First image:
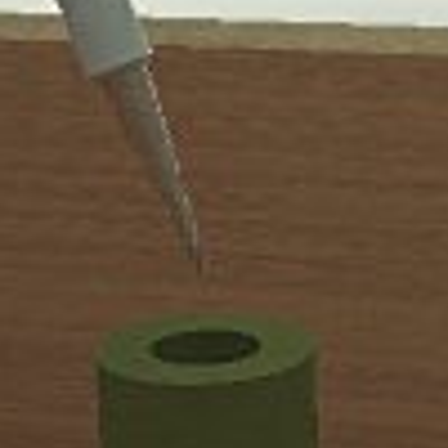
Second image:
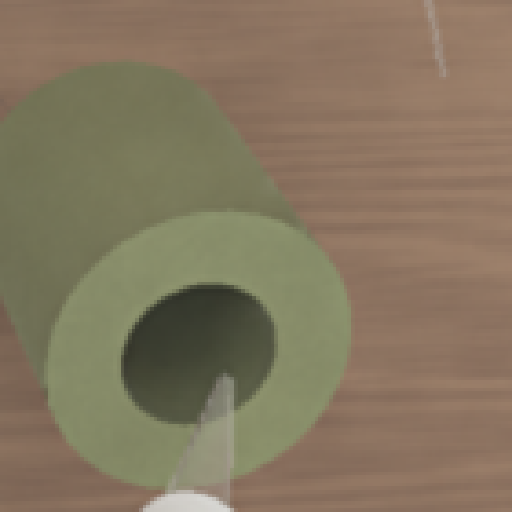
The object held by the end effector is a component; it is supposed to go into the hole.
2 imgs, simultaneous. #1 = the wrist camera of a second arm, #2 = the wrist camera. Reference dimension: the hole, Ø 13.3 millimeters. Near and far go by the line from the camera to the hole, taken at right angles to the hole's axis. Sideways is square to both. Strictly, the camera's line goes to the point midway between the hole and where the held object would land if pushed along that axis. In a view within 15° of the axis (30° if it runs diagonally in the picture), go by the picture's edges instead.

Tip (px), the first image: [205, 272]
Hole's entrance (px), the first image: [205, 347]
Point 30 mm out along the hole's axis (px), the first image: [193, 98]
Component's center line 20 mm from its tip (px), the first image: [140, 114]
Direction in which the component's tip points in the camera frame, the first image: [0.36, 0.92, 0.18]
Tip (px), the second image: [225, 381]
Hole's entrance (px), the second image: [198, 355]
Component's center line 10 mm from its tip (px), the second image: [212, 438]
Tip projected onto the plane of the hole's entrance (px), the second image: [197, 333]
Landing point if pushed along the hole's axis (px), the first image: [208, 341]

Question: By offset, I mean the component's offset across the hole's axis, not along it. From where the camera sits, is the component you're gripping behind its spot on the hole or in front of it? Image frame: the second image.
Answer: In front

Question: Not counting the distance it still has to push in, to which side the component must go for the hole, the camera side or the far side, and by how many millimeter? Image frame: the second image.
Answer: To the far side, 2.0 mm.

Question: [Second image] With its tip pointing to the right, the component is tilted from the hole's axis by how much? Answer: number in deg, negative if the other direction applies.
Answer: 17.3

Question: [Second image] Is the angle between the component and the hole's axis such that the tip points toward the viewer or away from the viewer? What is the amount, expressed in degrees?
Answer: 12.8 degrees away

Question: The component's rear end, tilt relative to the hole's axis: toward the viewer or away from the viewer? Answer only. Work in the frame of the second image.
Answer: Toward

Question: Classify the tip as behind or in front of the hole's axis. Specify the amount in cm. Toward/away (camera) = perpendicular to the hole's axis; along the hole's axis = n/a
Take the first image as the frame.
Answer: 0.21 cm behind

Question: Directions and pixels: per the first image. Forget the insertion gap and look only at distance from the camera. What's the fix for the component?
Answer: Move it toward the camera.
